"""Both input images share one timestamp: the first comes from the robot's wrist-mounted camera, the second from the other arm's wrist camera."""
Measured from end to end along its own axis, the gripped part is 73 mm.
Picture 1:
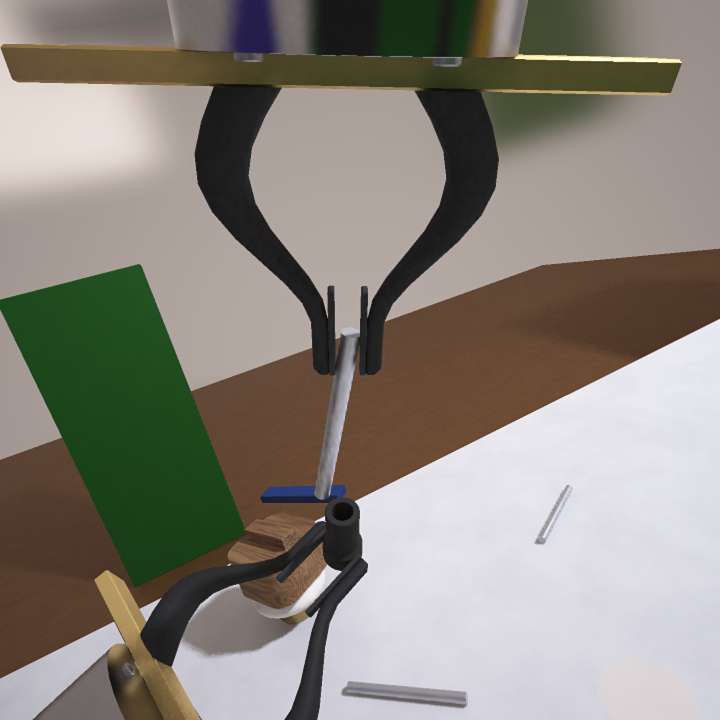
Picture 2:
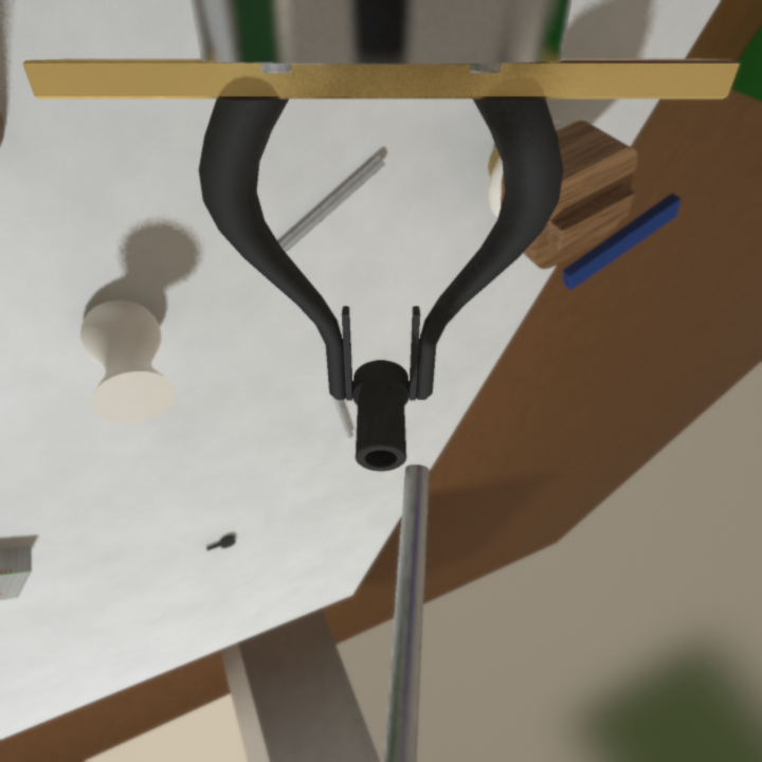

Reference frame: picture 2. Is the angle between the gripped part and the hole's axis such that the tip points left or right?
Right

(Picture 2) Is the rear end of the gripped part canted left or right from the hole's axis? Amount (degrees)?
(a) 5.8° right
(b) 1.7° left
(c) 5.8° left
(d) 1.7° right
c

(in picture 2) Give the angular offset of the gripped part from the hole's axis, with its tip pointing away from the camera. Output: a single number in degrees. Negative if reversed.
-6.0

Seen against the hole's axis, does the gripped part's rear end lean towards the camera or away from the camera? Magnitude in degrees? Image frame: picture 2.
6.0° away

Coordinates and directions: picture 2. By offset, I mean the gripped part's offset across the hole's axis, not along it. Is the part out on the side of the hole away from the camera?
No

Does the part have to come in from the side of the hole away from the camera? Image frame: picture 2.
No

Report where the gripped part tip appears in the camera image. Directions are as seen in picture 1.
(322, 493)

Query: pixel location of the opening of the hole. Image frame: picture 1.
(342, 511)

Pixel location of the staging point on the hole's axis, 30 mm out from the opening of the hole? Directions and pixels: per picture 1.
(342, 456)

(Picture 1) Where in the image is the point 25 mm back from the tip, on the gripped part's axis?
(330, 447)

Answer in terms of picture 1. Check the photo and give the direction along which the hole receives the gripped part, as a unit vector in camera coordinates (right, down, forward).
[-0.02, 0.82, 0.57]

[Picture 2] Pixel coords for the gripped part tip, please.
(417, 469)

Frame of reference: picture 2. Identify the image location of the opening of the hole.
(380, 459)

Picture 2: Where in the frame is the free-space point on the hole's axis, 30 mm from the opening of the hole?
(380, 579)

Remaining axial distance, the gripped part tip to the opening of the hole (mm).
4.3 mm

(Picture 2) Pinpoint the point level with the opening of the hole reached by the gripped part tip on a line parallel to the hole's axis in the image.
(416, 454)

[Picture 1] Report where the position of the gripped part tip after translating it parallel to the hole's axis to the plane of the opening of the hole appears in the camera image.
(322, 500)
